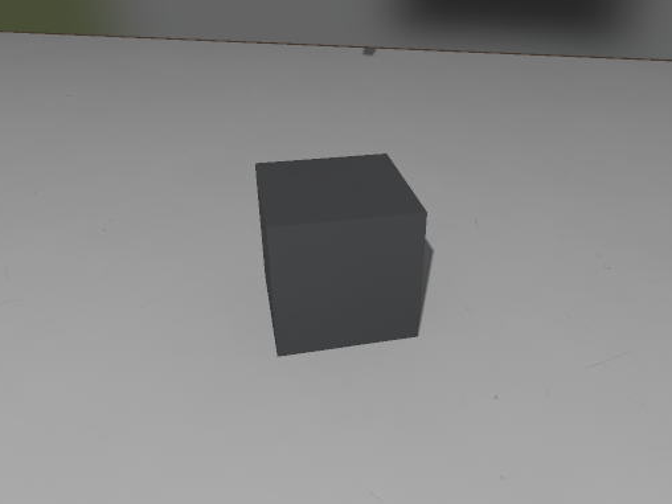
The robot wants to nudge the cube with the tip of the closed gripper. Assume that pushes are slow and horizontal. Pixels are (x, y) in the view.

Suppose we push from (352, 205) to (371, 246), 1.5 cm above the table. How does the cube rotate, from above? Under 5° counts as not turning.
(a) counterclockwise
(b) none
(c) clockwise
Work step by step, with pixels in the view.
In the view, it goes mostly down.
The center of mass is at (335, 248). Projected to the push's height, it's at (335, 265).
The push's line passes right of the center of mass.
Pushing down, right of the center of mass, turns it clockwise.
Answer: c
